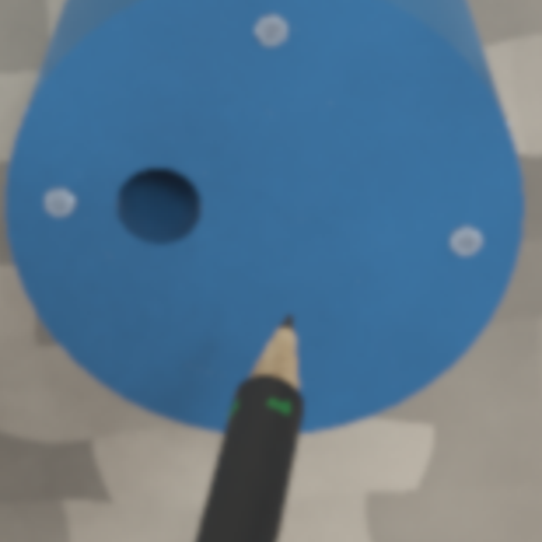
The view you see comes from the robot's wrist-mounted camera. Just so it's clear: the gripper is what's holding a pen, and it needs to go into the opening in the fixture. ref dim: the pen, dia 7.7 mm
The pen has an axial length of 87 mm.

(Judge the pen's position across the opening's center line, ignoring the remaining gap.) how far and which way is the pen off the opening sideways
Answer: 17 mm right

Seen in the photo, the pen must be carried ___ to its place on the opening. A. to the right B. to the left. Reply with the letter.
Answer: B

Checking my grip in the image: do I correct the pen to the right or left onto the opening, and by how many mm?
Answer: Left, 17 mm

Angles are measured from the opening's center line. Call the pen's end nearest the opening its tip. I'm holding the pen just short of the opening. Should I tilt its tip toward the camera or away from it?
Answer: Away from the camera.

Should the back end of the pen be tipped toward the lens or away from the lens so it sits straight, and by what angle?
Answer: Toward the lens, 4°

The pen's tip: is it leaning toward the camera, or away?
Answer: toward

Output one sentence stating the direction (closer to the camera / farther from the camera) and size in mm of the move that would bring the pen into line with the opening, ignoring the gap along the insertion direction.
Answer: Move it 7 mm farther from the camera.

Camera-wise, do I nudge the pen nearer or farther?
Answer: farther

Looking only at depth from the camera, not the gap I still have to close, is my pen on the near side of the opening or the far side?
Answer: It's on the near side.

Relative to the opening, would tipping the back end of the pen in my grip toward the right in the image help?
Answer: Yes

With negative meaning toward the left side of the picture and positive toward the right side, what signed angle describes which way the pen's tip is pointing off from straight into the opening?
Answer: +8°

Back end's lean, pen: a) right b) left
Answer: b
